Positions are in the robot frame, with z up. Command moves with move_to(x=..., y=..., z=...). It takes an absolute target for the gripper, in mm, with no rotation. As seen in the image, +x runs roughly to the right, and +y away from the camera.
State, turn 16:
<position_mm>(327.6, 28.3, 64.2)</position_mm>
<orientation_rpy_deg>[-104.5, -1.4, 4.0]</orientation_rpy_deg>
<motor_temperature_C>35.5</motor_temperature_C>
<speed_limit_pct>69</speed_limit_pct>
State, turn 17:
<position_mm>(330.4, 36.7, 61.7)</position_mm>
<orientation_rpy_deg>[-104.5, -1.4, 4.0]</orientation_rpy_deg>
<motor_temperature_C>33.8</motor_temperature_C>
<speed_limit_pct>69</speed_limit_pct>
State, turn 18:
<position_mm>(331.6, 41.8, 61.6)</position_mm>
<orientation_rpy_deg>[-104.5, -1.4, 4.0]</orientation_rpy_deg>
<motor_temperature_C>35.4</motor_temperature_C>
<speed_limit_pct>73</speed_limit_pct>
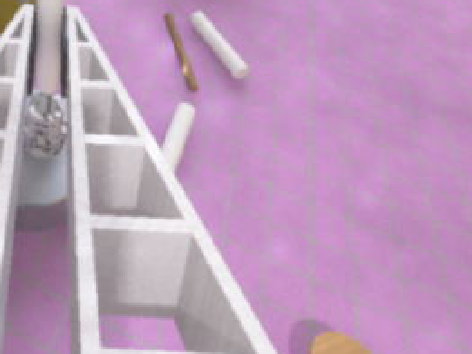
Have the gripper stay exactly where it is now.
move_to(x=331.6, y=41.8, z=61.6)

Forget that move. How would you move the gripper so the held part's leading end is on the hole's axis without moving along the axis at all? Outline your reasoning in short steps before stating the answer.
Now at (331.6, 41.8, 61.6)
Move by (0.4, -3.9, 0.0)
x: 331.6 + 0.4 = 332.0
y: 41.8 - 3.9 = 37.9
z: 61.6 + 0.0 = 61.6
=> move_to(x=332.0, y=37.9, z=61.6)

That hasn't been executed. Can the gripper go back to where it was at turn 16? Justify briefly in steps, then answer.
Now at (331.6, 41.8, 61.6)
Move by (-4.0, -13.5, 2.6)
x: 331.6 - 4.0 = 327.6
y: 41.8 - 13.5 = 28.3
z: 61.6 + 2.6 = 64.2
=> move_to(x=327.6, y=28.3, z=64.2)
